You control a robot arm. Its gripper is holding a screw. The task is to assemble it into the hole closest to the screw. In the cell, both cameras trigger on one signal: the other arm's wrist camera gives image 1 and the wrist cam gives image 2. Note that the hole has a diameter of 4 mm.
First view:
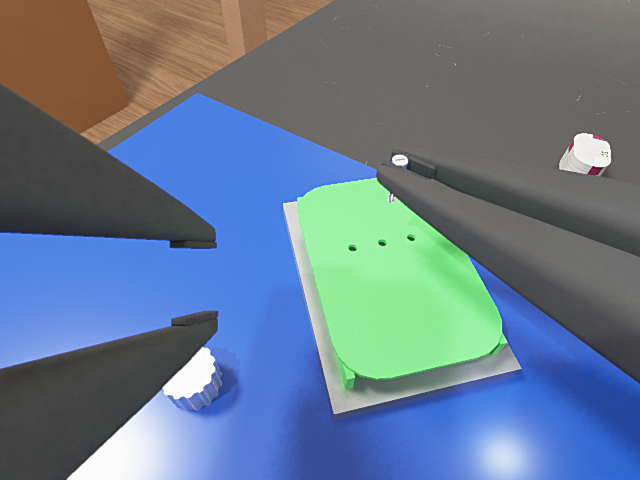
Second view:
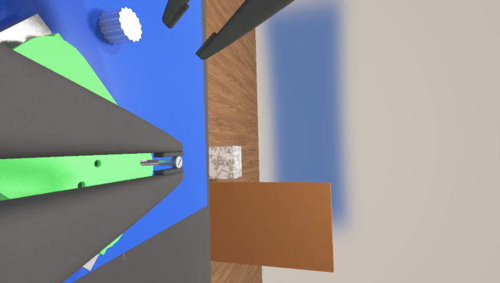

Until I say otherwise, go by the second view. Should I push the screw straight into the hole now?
Yes. It's lined up and straight, so guide it straight in.
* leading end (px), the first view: (391, 200)
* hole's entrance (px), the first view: (382, 242)
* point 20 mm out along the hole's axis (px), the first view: (389, 212)
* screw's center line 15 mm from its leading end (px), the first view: (397, 172)
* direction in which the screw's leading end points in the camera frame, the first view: [-0.03, 0.61, 0.79]
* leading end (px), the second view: (141, 162)
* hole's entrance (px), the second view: (97, 163)
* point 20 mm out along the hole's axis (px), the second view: (130, 163)
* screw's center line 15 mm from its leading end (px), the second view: (168, 162)
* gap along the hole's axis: 26 mm
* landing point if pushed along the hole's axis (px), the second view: (98, 163)
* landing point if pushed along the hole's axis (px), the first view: (381, 242)

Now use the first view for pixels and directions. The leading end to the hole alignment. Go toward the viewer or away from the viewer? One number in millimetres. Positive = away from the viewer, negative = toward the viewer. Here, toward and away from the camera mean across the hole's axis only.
0
